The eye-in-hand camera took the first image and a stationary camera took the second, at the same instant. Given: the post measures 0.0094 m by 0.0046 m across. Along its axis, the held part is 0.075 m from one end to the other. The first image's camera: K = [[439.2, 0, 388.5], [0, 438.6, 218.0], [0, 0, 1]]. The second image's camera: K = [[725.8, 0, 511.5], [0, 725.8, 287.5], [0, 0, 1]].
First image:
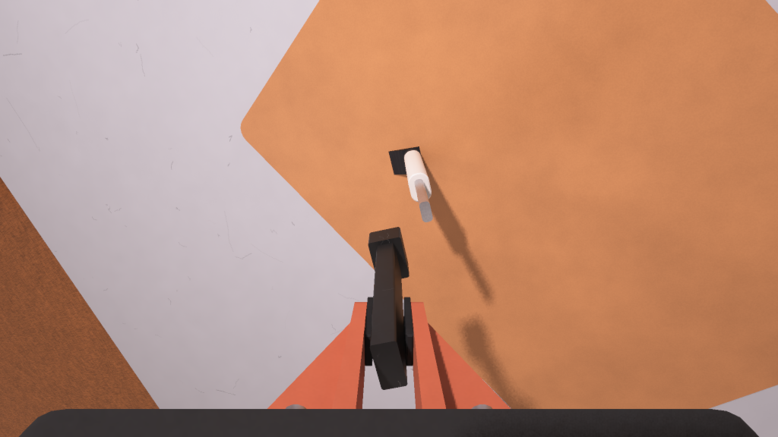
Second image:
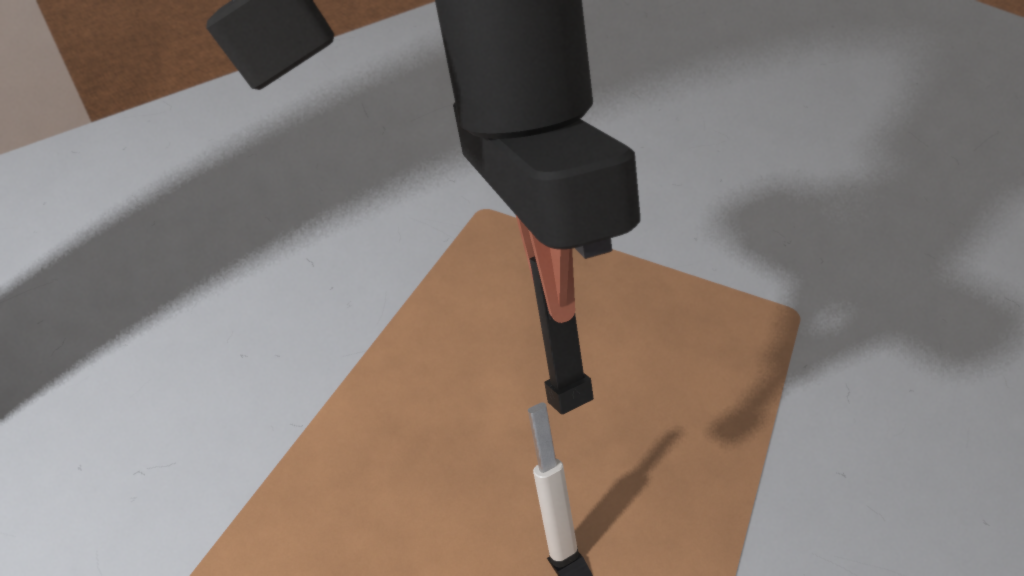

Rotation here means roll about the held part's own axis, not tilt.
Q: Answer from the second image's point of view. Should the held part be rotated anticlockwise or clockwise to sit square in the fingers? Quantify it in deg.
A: 13 deg clockwise

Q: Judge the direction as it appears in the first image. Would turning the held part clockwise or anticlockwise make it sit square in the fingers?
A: clockwise

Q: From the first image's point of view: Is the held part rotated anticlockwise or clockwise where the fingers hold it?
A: anticlockwise

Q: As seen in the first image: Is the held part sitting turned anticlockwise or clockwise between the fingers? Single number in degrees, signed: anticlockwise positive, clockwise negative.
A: 13
